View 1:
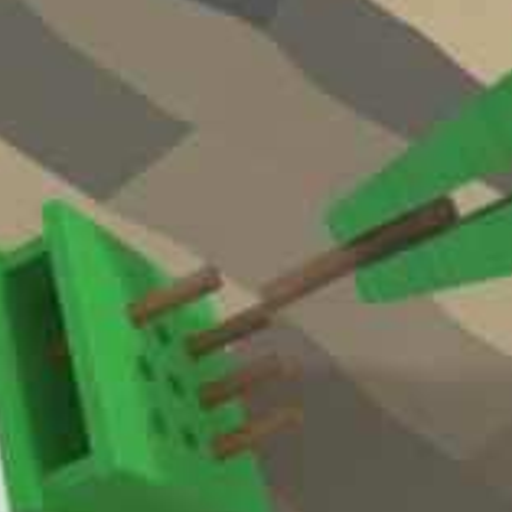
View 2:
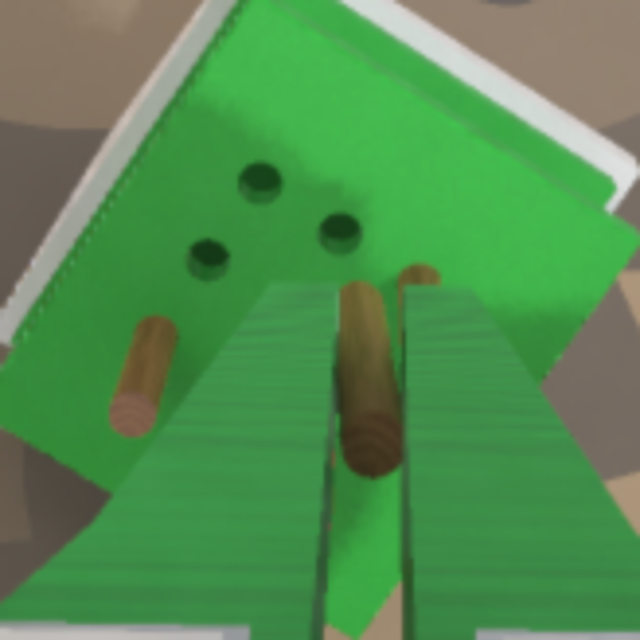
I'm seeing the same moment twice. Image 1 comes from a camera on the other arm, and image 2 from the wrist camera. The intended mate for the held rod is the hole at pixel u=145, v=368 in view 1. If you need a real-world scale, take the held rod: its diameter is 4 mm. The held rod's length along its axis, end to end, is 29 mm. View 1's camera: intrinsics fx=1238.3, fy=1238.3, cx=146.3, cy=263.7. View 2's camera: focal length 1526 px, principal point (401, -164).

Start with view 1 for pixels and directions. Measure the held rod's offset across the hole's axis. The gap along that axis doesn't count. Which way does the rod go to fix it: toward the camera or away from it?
Away from the camera, 3.1 mm.
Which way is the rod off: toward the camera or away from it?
Toward the camera, 3.1 mm.
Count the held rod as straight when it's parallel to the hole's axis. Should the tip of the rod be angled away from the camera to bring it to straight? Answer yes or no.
no
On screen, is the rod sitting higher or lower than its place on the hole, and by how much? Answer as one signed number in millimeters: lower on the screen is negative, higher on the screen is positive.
+1.5 mm
